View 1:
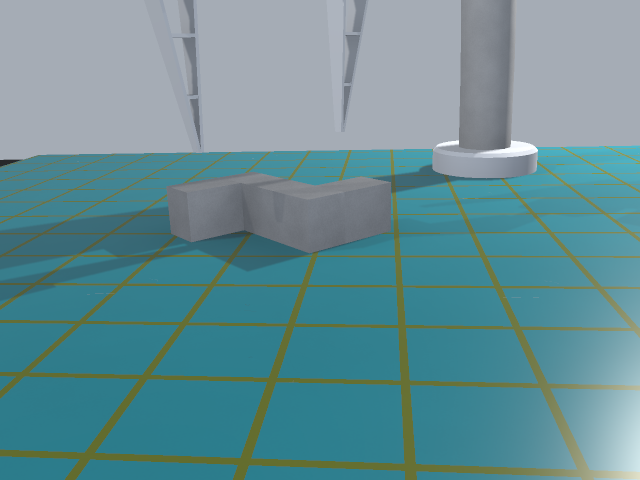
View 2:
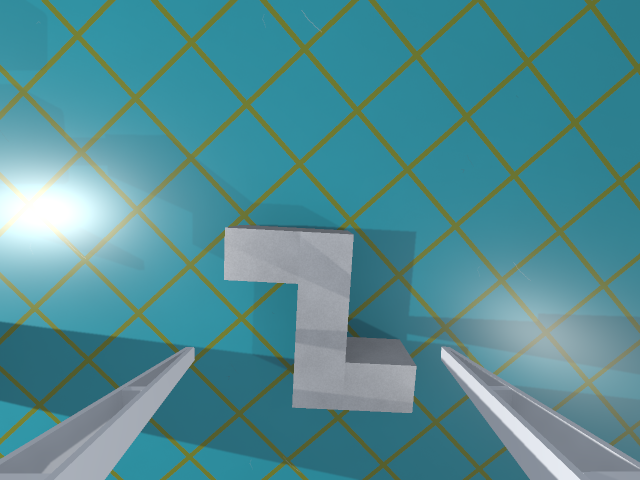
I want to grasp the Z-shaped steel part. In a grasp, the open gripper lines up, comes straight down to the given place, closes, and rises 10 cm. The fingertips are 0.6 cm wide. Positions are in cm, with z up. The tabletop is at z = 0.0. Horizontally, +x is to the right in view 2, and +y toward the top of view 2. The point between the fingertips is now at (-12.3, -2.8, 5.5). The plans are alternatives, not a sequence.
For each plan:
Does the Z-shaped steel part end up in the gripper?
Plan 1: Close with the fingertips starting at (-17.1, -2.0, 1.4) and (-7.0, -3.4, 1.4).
Yes.
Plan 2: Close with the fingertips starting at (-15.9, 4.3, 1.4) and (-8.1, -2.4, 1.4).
No.
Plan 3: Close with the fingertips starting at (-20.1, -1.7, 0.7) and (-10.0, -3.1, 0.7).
Yes.
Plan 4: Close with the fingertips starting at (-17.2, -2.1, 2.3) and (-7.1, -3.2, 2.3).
Yes.
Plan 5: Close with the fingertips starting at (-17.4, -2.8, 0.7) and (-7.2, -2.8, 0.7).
Yes.
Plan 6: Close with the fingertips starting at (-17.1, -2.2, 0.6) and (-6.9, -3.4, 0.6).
Yes.
